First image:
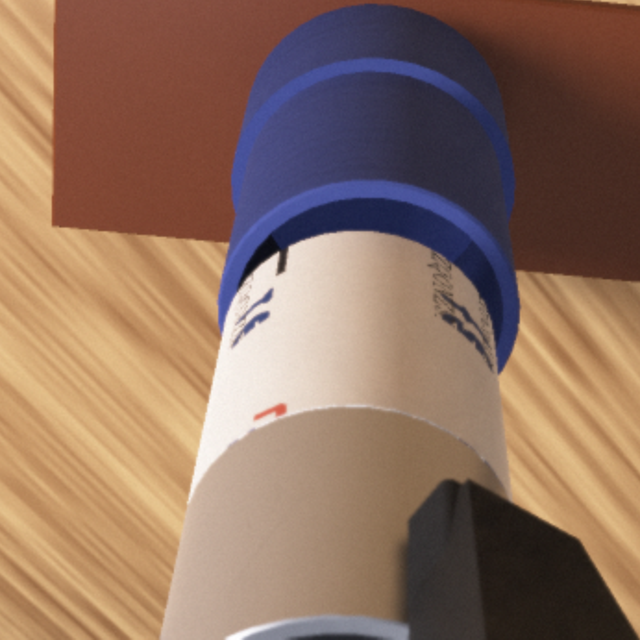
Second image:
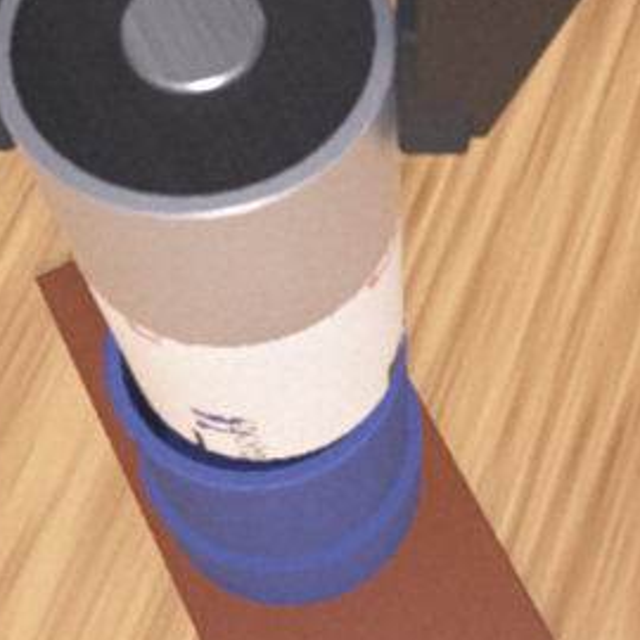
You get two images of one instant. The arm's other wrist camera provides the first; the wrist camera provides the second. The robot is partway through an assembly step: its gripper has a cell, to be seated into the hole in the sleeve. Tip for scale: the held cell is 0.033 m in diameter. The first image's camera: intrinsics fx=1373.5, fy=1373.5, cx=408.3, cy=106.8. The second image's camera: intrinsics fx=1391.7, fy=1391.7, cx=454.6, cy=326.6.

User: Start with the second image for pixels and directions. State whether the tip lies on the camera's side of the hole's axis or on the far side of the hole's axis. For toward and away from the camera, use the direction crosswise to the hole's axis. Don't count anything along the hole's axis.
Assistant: camera's side

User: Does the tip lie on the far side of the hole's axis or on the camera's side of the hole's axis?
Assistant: camera's side
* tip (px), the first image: (358, 348)
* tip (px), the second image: (268, 330)
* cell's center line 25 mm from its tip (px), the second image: (244, 236)
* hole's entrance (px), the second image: (255, 343)
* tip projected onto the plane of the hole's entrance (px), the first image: (359, 327)
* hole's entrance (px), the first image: (369, 316)

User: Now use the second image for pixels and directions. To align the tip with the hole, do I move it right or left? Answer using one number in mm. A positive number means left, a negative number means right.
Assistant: 2

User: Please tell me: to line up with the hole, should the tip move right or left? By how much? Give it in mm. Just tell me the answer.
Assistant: 2 mm left
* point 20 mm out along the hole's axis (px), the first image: (365, 414)
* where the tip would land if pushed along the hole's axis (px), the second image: (271, 344)
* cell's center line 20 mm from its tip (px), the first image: (354, 452)
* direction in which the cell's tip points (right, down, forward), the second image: [-0.02, 0.39, 0.92]
